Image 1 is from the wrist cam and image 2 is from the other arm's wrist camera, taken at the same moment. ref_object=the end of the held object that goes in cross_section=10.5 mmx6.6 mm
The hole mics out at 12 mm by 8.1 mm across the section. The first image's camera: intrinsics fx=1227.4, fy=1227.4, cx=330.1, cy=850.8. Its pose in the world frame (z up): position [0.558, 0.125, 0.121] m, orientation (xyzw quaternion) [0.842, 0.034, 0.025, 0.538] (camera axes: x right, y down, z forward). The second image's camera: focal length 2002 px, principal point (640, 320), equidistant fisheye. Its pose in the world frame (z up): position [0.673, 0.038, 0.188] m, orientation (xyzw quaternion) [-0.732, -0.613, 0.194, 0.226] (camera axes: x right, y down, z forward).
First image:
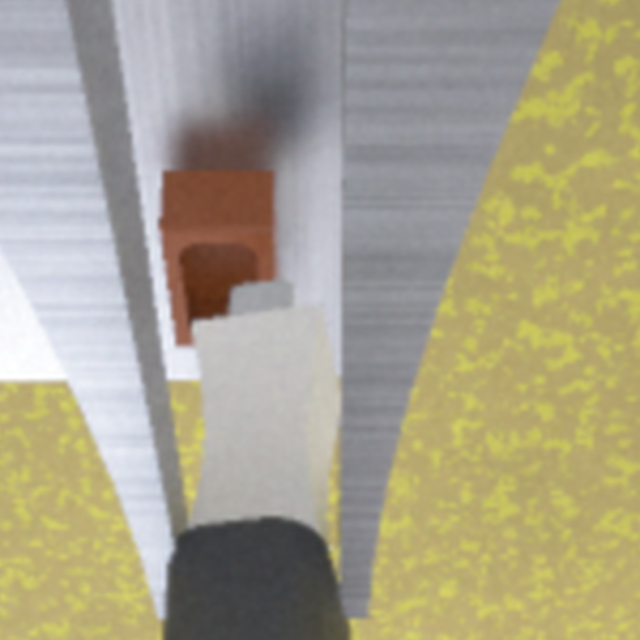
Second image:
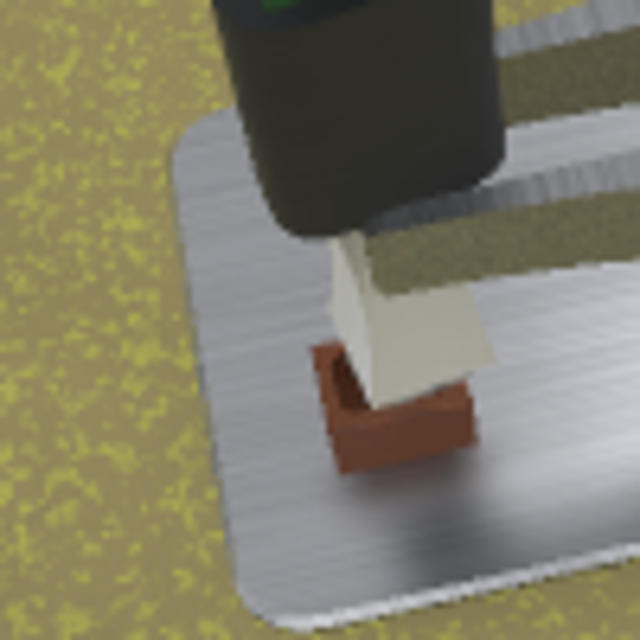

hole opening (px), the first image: (221, 292)
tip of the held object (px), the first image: (271, 322)
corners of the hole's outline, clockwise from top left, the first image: (177, 243), (256, 243), (262, 337), (189, 337)
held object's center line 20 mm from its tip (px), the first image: (267, 476)
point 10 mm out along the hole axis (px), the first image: (218, 362)
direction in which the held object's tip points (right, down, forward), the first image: [0.00, -0.91, 0.42]
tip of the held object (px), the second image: (418, 369)
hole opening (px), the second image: (390, 372)
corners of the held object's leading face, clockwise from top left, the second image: (362, 363), (453, 329), (476, 375), (383, 411)
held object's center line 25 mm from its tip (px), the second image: (390, 218)
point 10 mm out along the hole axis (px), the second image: (379, 318)
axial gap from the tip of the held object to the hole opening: 7.6 mm
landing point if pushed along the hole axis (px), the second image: (426, 409)
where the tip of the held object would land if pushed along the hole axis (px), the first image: (272, 270)

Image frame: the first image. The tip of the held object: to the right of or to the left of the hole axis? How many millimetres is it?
right, 5.3 mm

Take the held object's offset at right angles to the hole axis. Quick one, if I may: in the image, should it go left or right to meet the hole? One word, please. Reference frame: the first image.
left

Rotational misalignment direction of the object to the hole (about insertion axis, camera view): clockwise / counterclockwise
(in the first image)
counterclockwise

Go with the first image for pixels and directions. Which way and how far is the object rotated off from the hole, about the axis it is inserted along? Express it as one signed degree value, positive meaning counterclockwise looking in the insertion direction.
+10°

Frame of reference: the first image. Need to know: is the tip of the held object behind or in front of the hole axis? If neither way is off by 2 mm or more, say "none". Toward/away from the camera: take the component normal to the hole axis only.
in front

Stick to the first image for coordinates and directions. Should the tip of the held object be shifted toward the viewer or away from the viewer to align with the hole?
away

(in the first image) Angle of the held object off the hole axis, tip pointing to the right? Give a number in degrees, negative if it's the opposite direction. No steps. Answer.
0

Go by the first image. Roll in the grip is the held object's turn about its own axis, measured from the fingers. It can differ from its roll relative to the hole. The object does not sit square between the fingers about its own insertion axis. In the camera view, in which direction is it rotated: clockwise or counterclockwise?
Counterclockwise

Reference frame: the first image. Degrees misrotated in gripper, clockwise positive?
-10°
